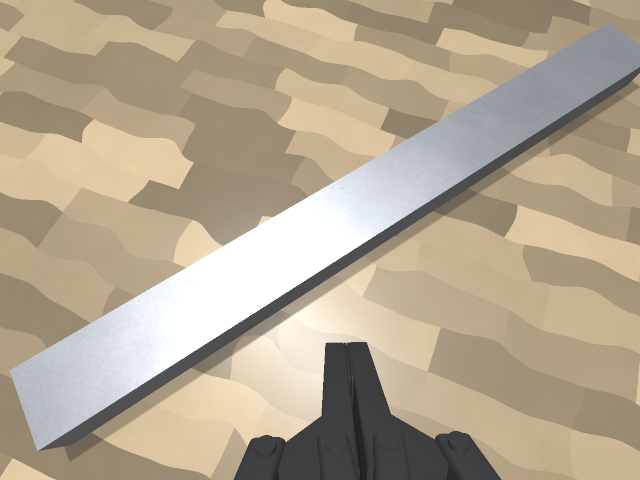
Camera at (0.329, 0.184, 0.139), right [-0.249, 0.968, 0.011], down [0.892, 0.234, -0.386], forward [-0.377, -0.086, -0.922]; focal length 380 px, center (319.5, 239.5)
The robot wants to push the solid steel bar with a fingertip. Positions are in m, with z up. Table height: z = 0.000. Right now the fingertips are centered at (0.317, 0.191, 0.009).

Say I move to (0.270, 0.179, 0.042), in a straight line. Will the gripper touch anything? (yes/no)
no

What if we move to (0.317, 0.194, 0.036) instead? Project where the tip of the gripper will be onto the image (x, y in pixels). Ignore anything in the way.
(364, 361)

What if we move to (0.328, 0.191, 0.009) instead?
(338, 400)

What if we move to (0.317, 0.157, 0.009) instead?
(246, 339)
